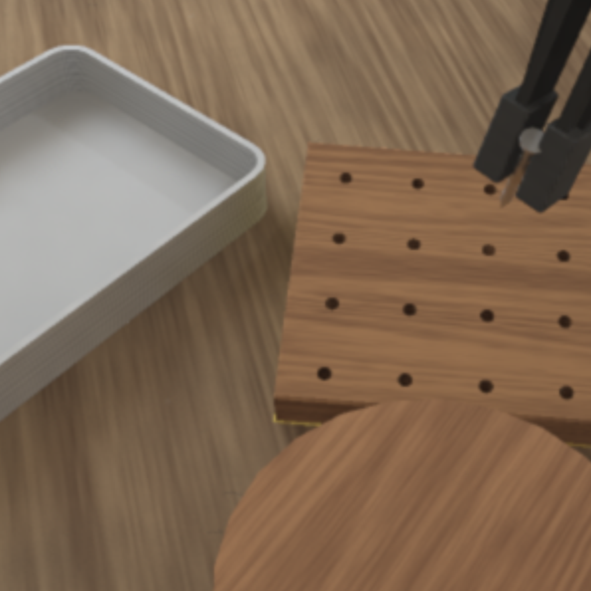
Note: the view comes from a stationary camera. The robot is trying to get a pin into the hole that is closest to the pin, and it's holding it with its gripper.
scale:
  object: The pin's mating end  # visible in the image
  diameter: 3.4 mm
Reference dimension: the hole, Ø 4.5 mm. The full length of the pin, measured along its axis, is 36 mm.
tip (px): (501, 207)
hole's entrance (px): (488, 250)
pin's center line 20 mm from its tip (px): (518, 172)
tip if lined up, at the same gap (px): (500, 198)
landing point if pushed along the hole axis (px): (489, 259)

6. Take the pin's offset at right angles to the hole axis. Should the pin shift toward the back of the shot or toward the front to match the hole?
Toward the back

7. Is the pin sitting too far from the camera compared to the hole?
No

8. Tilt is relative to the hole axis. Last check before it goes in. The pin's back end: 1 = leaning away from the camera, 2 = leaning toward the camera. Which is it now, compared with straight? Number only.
2

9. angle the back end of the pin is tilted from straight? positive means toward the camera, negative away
+4°
